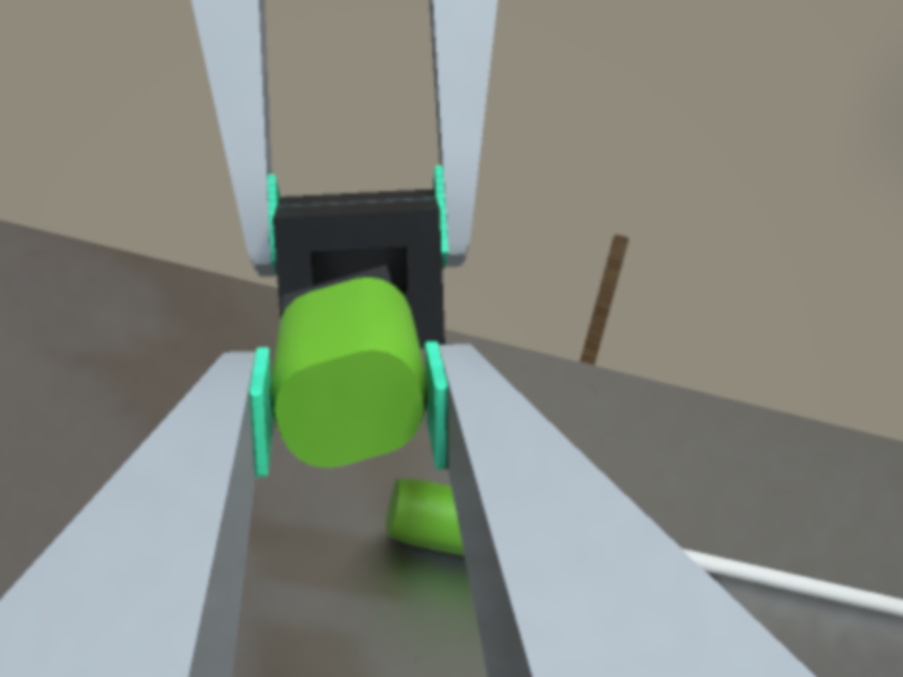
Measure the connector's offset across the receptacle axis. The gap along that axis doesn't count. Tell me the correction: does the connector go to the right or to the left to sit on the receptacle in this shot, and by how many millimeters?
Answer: To the right, 2 millimeters
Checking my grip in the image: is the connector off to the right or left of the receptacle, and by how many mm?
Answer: Left, 2 mm
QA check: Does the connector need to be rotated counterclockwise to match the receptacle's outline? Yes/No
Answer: No
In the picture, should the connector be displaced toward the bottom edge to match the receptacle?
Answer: Yes
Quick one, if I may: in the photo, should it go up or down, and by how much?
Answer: Down, 2 mm
